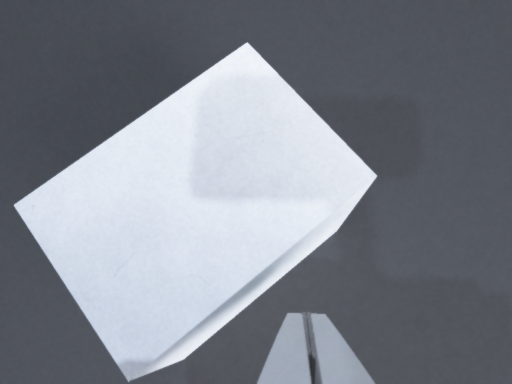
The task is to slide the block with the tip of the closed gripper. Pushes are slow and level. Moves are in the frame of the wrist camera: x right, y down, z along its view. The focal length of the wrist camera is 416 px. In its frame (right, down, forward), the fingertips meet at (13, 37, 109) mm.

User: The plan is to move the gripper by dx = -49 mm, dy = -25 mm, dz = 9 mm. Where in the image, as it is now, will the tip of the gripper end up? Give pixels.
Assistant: (129, 234)

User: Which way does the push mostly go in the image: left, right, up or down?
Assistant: left

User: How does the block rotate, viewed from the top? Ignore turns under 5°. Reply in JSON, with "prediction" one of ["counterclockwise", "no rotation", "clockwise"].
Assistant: {"prediction": "clockwise"}

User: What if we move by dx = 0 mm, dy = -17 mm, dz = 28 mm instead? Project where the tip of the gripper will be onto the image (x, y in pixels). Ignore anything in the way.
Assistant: (295, 251)

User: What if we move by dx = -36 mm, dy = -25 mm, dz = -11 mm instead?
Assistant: (160, 241)
